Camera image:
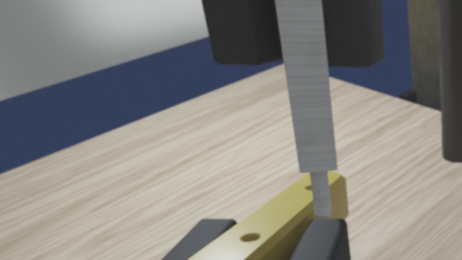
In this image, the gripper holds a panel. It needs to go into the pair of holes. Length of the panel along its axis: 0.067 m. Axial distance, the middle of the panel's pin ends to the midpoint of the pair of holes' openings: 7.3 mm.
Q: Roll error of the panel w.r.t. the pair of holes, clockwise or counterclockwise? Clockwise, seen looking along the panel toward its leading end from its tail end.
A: Counterclockwise
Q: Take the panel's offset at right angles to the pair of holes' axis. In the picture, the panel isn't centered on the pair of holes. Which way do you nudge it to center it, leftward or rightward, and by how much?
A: Leftward, 12.3 mm
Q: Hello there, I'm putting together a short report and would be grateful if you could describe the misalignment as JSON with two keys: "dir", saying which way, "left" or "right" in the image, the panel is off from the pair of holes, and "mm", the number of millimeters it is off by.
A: {"dir": "right", "mm": 12.3}
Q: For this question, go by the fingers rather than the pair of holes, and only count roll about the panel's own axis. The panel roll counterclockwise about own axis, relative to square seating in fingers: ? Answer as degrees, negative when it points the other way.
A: +20.7
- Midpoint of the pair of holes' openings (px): (285, 209)
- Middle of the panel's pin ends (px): (319, 189)
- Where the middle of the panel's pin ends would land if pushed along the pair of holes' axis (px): (321, 209)
